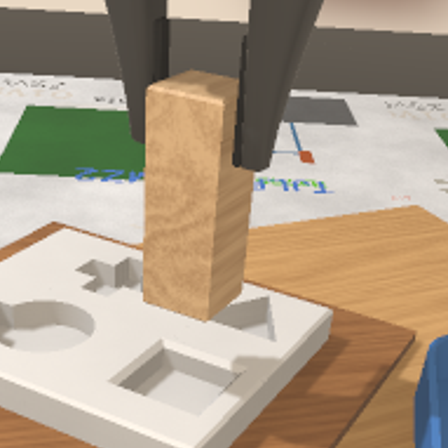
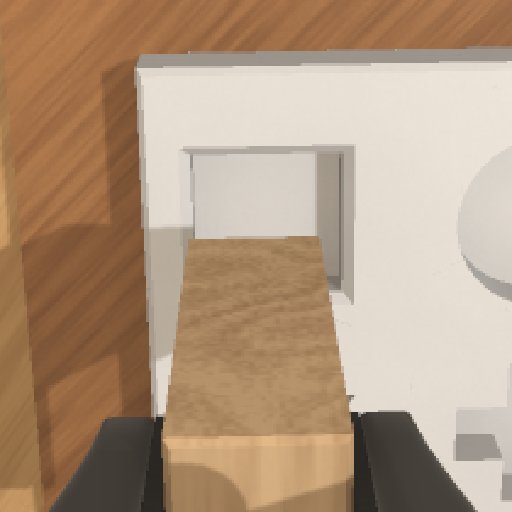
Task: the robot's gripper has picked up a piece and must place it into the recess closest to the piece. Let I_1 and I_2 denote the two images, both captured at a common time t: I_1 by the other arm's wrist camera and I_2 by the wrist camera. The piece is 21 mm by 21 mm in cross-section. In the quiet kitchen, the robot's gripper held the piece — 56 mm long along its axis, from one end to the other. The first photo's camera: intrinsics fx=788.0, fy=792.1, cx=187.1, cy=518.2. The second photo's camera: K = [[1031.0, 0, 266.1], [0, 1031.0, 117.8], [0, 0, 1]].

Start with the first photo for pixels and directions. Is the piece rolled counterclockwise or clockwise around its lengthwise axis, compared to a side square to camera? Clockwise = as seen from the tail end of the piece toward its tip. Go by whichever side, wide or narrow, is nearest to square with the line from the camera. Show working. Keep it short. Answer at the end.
Across its tip, its midline runs from [164, 290] to [222, 308]
Square to the camera, that would run from [159, 297] to [226, 301]
So it's rolled about 28° clockwise
Final answer: Clockwise
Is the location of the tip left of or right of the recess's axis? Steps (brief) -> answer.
Tip at [192, 299], recess at [179, 374]
Gap along the axis ≈ 25.4 mm
Pushed straight in, it lands at [188, 375]
Its miss has a component of 9.0 px right
Scale that way ≈ 3.22 px/mm
Offset = 9.0 / 3.22 = 2.8 mm
Final answer: Right
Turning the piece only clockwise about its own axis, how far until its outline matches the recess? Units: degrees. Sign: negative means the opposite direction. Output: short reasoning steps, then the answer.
Across its tip, its midline runs from [164, 290] to [222, 308]
Matched to the recess, that would run from [164, 290] to [222, 308]
So it's rolled about 0°
Final answer: 0
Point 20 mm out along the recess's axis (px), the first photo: [182, 315]
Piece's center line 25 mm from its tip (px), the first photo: [198, 212]
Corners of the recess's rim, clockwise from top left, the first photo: [115, 380], [164, 342], [240, 368], [196, 410]
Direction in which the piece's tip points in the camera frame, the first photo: [-0.05, 0.74, 0.67]
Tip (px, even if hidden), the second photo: [255, 295]
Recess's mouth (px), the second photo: [267, 228]
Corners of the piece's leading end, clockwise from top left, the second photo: [193, 241], [314, 239], [314, 346], [197, 349]
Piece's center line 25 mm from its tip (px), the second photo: [256, 376]
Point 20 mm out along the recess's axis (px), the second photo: [270, 274]
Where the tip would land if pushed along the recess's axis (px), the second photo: [253, 233]
